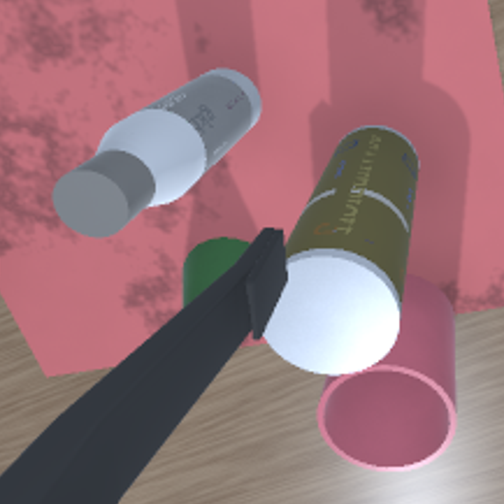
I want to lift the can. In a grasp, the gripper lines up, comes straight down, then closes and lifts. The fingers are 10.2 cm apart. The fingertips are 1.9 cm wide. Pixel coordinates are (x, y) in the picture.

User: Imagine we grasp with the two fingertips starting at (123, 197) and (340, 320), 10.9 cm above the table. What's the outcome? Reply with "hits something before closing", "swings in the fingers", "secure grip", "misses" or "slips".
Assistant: hits something before closing
